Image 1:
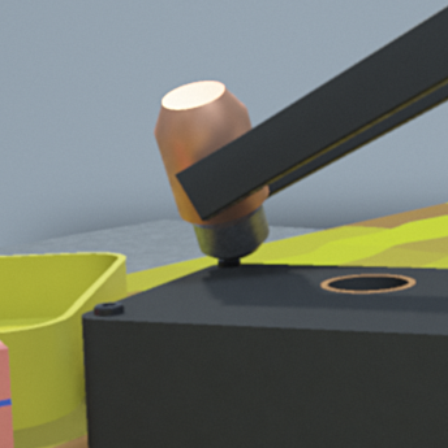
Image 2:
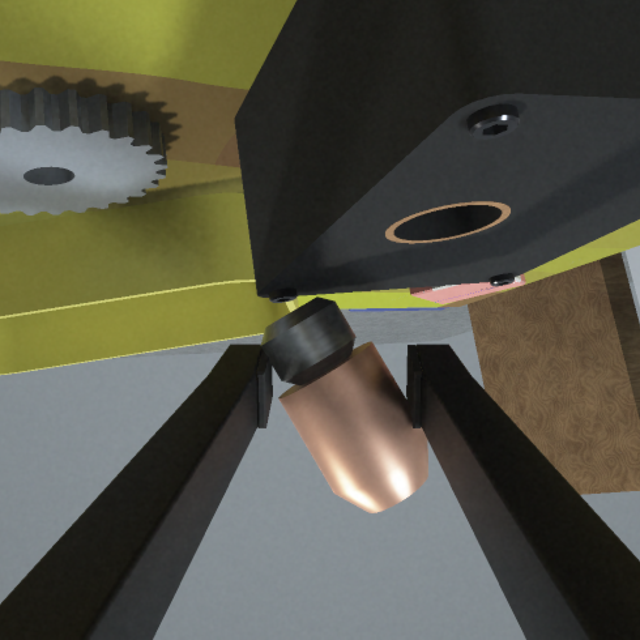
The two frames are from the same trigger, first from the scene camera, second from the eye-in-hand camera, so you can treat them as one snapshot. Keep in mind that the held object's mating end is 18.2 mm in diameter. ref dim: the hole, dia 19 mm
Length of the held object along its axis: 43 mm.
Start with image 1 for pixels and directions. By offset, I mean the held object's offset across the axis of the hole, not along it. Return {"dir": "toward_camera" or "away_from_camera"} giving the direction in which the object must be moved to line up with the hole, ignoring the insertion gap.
{"dir": "toward_camera"}

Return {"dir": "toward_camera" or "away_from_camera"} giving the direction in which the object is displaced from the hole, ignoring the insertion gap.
{"dir": "away_from_camera"}

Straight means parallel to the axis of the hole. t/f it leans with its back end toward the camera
true

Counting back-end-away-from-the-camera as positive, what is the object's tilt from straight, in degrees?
-22.3 degrees

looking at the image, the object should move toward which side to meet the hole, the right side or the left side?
the right side

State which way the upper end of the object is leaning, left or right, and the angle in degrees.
Left, 10.6 degrees

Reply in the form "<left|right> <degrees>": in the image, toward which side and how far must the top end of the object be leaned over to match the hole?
right 10.6
